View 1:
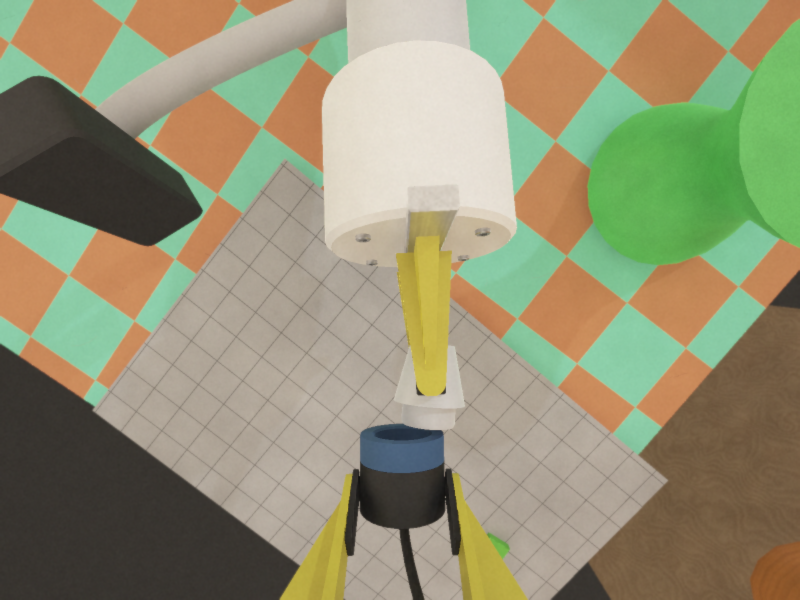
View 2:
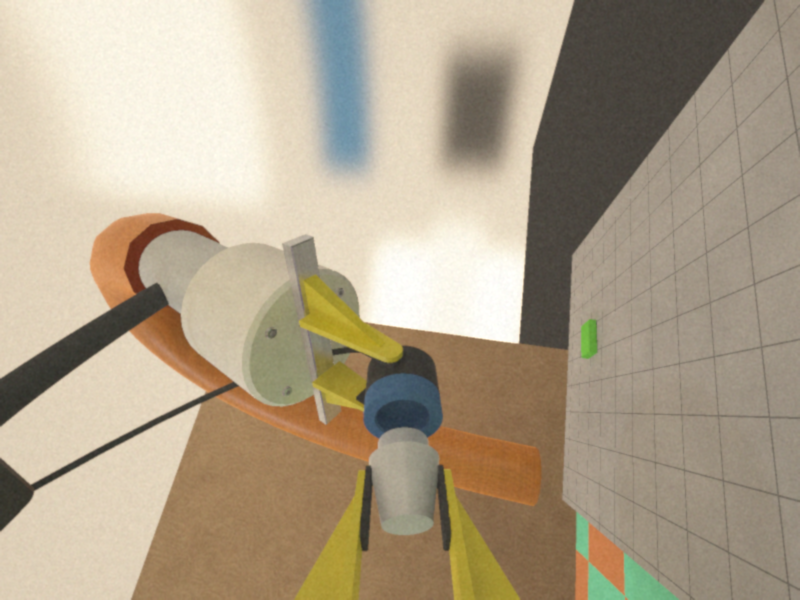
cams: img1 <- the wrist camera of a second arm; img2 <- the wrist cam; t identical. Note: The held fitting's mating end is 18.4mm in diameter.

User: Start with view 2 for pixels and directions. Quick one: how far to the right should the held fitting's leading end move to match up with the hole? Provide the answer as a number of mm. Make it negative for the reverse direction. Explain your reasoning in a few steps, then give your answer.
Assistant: Leading end at (403, 441), hole at (403, 419)
Gap along the axis ≈ 2.6 mm
Pushed straight in, it lands at (402, 434)
Its miss has a component of 0.6 px to the left
Scale that way ≈ 2.73 px/mm
Offset = 0.6 / 2.73 = 0.2 mm
=> 0.2
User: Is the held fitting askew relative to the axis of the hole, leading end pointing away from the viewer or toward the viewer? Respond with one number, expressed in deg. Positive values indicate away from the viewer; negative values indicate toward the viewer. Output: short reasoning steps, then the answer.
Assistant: If it were straight, the held fitting would be seen about 55° from end-on
It's seen about 60° from end-on
Its tail end leans 60 - 55 = 5° away from the viewer, so its leading end points toward the viewer
=> -5
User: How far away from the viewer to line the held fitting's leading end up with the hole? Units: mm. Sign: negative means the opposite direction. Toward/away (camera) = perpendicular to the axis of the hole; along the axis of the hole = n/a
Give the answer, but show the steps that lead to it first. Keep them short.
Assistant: View 2: leading end at (403, 441), hole at (403, 419)
View 1: leading end at (427, 424), hole at (401, 432)
Let g be the gap along the axis, d the offset away from view 2's camera, and s the offset to the right in view 2
s ≈ -0.2 mm
In view 2 it looks 7.6 mm out along the axis: 0.79 g + 0.62 d = 7.6
In view 1 it looks 8.9 mm across the axis (right is positive): 1.0 d - 0.01 s = 8.9
Solving: g = 2.6 mm, d = 8.9 mm
=> -8.9
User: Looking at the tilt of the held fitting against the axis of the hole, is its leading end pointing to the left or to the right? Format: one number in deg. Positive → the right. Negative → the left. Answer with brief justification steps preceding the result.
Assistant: Leading end at (403, 441)
20 mm back along its center line: (406, 499)
If it were straight, that would be at (404, 496)
The difference has a component of 1.6 px to the right
At about 3.13 px/mm, that's 1.6 / 3.13 = 0.5 mm
Its tail end leans asin(0.5 / 20) = 1° that way, so its leading end points to the left
=> -1
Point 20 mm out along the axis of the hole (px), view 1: (401, 373)
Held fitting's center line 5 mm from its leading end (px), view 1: (428, 409)
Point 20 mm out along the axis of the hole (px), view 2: (404, 472)
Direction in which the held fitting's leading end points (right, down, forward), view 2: [-0.04, -0.61, 0.79]
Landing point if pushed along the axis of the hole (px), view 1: (427, 432)
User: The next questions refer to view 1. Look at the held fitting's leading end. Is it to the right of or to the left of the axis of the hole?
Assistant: Right
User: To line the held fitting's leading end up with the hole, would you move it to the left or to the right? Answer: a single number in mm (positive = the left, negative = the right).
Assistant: 8.9
